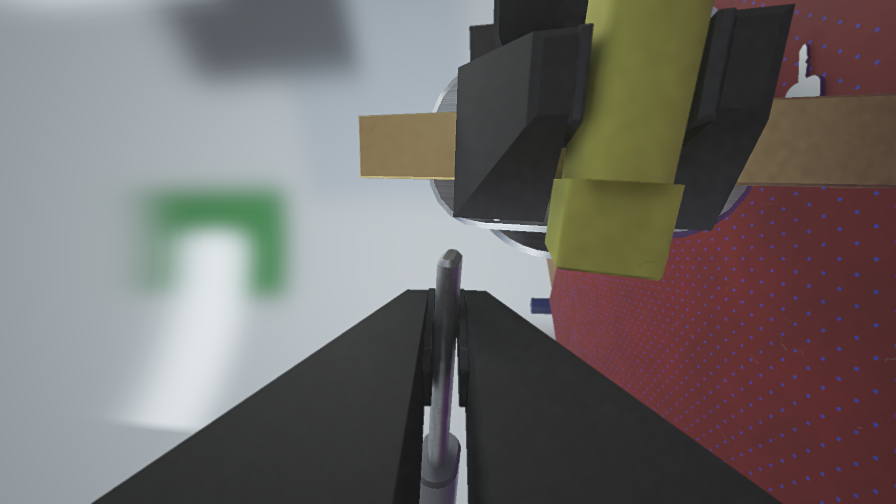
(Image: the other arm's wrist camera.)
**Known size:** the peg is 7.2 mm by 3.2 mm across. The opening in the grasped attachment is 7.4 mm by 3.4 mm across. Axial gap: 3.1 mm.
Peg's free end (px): x=450, y=254
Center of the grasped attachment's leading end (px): x=591, y=259
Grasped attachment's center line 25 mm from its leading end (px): x=635, y=17
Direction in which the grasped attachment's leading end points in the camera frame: [-0.06, 0.97, 0.24]
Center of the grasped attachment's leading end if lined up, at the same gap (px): x=451, y=233
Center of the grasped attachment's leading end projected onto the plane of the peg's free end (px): x=586, y=283
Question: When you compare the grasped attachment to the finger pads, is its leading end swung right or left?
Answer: Left
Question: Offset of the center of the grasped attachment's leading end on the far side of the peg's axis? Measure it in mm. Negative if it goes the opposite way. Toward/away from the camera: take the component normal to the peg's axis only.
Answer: -5
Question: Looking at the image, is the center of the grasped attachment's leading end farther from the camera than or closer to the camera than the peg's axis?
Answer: Closer
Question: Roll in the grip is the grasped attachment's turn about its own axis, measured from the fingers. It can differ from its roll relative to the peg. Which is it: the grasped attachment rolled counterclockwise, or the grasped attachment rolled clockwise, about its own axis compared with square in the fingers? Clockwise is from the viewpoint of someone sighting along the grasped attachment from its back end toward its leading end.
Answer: Counterclockwise
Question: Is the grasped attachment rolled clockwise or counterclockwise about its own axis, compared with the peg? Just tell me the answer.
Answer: Clockwise
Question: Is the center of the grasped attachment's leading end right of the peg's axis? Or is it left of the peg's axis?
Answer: Right
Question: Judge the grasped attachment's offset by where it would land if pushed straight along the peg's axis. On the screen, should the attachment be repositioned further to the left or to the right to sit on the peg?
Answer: It should be repositioned further to the left.
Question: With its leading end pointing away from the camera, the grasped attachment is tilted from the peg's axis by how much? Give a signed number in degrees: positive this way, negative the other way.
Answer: -4
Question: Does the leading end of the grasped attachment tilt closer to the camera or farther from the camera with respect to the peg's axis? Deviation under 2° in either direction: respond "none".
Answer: Closer
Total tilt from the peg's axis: 4°
